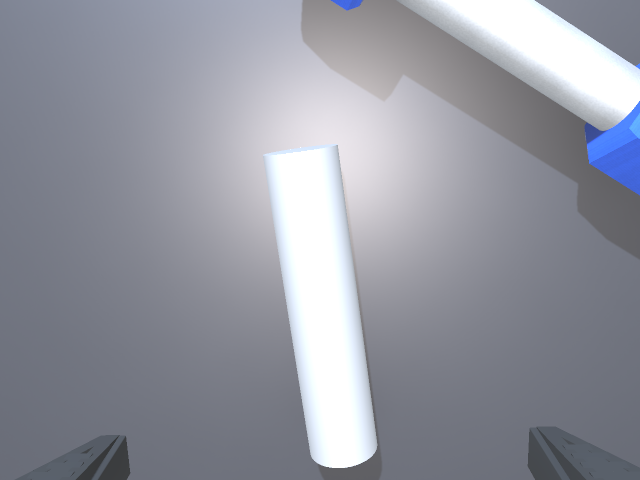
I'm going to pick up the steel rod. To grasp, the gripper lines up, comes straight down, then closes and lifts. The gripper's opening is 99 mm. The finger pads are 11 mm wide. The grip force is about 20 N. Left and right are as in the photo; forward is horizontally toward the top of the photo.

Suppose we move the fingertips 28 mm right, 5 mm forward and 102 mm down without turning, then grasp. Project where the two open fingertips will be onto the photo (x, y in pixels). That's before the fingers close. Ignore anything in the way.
(278, 304) and (517, 298)

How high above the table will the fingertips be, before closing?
10 mm

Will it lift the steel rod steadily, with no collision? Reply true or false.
true
